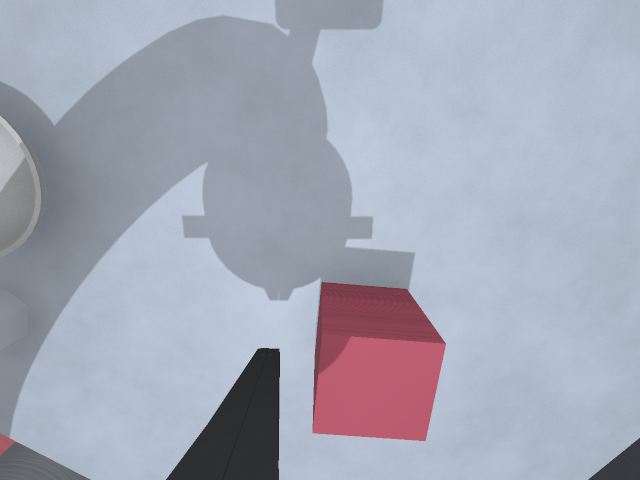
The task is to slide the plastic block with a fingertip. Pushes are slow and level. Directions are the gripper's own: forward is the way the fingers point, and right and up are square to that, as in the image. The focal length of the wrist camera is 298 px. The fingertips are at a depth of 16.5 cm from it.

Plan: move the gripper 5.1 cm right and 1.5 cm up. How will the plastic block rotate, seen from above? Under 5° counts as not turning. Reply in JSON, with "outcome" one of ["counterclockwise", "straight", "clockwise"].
{"outcome": "clockwise"}
